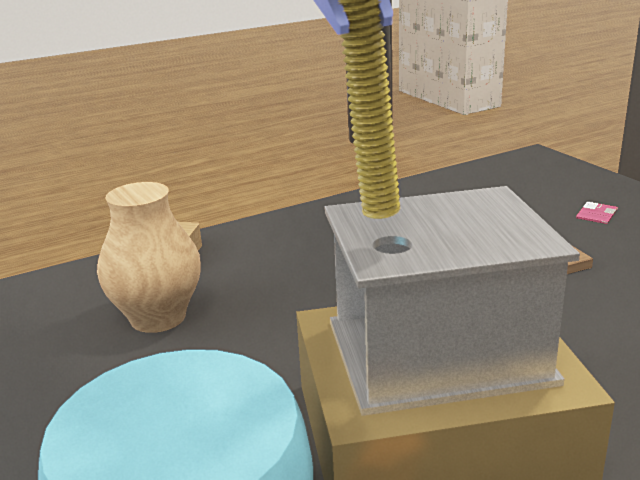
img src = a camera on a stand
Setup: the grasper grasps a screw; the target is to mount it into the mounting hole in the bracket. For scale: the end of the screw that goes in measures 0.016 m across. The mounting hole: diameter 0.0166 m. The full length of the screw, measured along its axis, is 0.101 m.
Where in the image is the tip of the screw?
x=381, y=210

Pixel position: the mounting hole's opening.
x=392, y=244

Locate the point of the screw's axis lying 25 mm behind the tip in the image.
x=375, y=152

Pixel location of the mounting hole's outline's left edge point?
x=372, y=244

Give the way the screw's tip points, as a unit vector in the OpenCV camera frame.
[0.13, 0.88, 0.46]

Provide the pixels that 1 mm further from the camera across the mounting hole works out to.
1.1

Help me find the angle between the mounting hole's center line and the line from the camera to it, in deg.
63.4

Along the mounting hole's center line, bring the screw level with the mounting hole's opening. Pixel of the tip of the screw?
x=381, y=247

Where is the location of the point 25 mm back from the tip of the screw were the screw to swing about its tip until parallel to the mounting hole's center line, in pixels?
x=380, y=151

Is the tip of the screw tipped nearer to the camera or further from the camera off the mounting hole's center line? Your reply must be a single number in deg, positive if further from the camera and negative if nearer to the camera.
1.8

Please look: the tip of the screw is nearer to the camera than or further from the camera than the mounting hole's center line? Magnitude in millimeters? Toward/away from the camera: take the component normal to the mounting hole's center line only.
2.7 mm nearer

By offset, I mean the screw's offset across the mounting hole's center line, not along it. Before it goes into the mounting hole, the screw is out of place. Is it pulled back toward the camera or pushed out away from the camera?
Pulled back

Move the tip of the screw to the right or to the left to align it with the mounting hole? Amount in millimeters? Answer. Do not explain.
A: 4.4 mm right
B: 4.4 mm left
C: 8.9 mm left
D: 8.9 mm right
A

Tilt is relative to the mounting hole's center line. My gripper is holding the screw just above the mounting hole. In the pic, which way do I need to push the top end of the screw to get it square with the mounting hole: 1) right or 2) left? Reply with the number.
1
